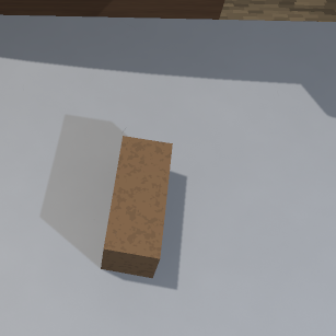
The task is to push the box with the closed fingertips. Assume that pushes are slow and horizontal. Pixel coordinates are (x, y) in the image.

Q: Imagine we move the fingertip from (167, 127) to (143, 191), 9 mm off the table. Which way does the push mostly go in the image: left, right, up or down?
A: down

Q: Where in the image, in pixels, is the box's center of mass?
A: (137, 205)

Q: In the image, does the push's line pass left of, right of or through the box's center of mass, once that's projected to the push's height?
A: Through it

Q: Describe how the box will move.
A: It slides along with almost no turn.
